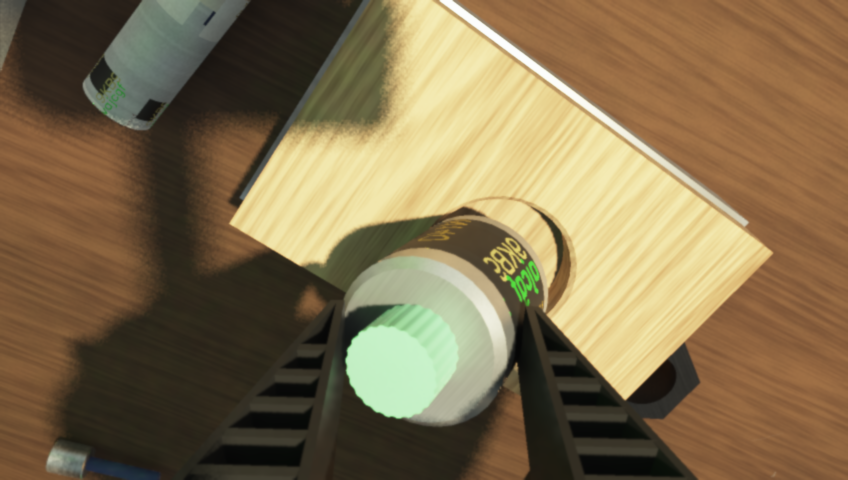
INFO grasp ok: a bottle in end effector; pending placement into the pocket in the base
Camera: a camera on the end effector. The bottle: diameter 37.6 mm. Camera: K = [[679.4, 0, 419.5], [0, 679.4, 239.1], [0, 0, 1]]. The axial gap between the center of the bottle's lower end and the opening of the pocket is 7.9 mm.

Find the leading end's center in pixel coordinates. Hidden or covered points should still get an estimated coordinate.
(477, 284)
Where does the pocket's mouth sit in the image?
(494, 272)
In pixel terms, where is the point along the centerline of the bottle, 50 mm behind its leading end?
(397, 365)
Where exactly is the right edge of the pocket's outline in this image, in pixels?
(571, 258)
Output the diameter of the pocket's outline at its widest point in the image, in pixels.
154 px
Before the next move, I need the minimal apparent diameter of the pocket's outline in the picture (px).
135 px
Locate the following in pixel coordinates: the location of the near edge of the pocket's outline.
(481, 202)
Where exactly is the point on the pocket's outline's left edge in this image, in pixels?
(419, 286)
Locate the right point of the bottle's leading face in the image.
(540, 279)
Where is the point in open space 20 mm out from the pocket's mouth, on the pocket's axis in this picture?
(503, 310)
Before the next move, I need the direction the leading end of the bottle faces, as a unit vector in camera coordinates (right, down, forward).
[0.38, -0.25, 0.89]
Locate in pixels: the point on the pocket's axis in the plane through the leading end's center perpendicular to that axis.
(497, 286)
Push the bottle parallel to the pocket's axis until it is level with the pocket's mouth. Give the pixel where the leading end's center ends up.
(474, 270)
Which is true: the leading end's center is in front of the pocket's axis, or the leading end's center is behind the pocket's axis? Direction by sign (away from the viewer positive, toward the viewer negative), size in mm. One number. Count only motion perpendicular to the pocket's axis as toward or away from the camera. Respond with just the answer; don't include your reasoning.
-1.7
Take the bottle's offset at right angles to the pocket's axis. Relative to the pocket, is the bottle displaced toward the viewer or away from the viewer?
Toward the viewer
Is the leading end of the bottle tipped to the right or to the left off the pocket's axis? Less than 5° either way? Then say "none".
Right
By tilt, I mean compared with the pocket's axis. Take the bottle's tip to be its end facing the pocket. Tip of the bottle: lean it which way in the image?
Left
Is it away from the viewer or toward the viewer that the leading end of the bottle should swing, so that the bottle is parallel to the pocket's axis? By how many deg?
Toward, 13°
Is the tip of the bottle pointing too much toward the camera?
No
